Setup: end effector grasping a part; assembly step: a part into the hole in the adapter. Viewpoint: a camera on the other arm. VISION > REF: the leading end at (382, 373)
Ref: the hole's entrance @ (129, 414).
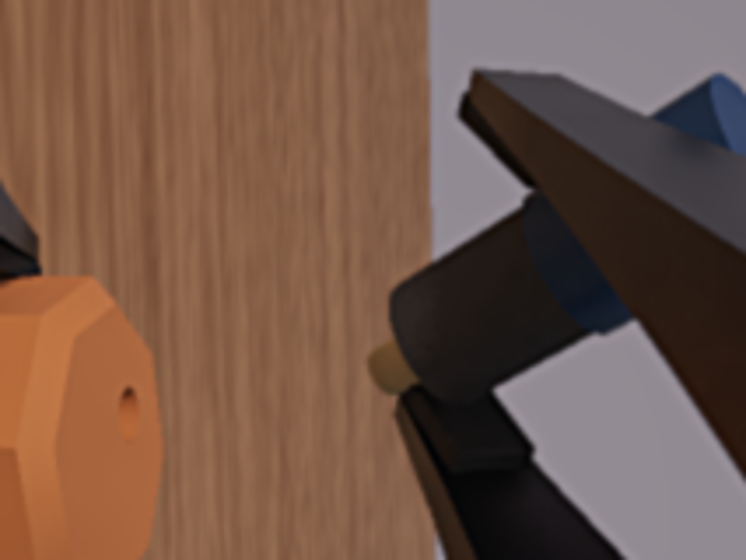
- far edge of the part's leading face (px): (395, 370)
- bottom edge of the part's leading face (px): (391, 396)
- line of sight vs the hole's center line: 69 degrees
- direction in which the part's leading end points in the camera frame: [-0.73, 0.39, 0.56]
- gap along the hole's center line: 23.2 mm
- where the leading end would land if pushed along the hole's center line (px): (132, 372)

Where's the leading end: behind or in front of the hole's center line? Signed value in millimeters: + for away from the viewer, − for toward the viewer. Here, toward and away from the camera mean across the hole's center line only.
0.8

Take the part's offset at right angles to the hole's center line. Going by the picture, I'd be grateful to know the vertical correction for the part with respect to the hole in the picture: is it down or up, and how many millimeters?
Down, 3.9 mm

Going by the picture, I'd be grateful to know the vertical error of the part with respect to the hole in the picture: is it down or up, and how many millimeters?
Up, 3.9 mm

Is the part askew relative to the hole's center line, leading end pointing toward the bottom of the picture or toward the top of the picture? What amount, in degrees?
down, 26 degrees

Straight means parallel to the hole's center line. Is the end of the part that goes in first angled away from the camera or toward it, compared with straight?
away
